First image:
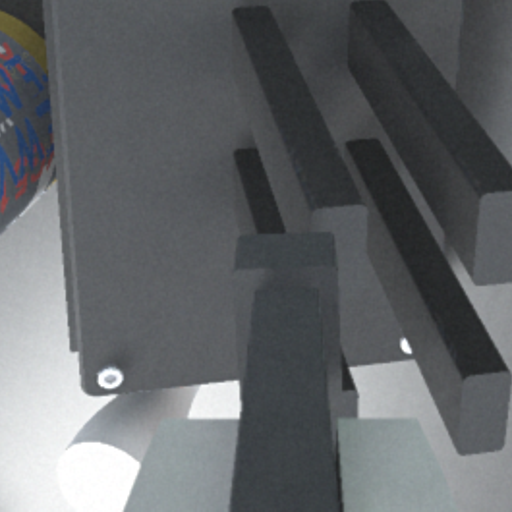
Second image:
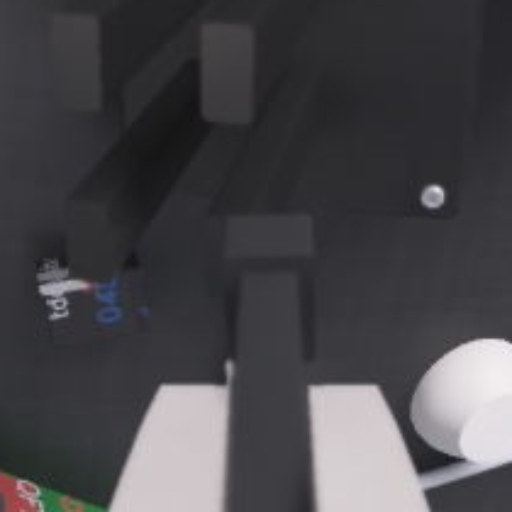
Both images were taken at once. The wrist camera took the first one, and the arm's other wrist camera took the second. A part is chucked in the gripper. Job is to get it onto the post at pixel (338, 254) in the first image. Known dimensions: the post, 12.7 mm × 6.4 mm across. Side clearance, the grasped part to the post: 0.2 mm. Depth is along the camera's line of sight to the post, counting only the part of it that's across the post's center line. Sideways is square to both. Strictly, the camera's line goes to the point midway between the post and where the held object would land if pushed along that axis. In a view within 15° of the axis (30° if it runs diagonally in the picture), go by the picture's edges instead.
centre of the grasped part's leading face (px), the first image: (288, 303)
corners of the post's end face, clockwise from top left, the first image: (311, 209), (368, 204), (363, 298), (309, 304)
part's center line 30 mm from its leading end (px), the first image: (288, 476)
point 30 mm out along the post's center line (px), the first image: (415, 442)
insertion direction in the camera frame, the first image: [-0.19, -0.39, 0.90]
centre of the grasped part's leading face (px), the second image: (270, 268)
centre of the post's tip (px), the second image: (227, 260)
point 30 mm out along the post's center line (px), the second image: (163, 396)
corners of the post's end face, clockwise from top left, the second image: (203, 215), (251, 220), (251, 303), (204, 297)
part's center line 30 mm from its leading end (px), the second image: (270, 449)
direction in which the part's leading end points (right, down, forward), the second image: [0.00, -0.45, 0.89]
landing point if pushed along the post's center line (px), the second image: (277, 250)
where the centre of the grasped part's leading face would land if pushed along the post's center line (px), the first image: (280, 278)

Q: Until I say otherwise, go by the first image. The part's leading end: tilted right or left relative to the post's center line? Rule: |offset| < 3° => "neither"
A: right

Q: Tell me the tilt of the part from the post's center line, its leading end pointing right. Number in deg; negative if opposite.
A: 8

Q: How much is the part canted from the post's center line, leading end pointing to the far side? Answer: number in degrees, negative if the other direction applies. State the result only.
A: 11

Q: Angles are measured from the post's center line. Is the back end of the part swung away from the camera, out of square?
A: No

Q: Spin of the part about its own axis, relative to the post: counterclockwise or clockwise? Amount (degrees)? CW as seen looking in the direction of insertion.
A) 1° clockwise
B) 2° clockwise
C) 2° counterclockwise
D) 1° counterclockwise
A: C

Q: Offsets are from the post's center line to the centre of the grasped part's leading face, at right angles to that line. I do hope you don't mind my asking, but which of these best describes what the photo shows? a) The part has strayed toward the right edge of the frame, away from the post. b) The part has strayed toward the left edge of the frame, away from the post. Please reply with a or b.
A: b

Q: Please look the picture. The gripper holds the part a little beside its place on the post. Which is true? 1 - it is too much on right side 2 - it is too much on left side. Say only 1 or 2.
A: 2

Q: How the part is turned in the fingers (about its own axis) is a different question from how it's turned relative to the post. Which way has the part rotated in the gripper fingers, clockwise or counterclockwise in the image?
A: Counterclockwise

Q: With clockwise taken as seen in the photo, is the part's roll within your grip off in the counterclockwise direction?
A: Yes

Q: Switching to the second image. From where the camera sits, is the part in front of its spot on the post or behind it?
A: in front

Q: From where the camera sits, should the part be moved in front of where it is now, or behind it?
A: behind
